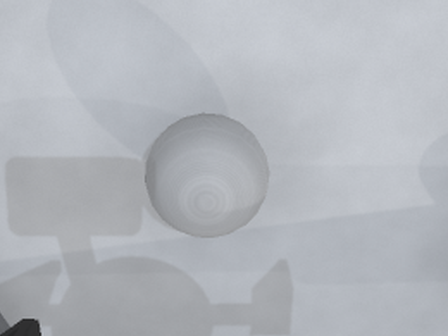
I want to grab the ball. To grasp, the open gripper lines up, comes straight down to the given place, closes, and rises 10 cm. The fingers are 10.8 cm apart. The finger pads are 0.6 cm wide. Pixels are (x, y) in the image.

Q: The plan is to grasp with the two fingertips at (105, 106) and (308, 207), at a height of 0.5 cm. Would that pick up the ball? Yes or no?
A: Yes
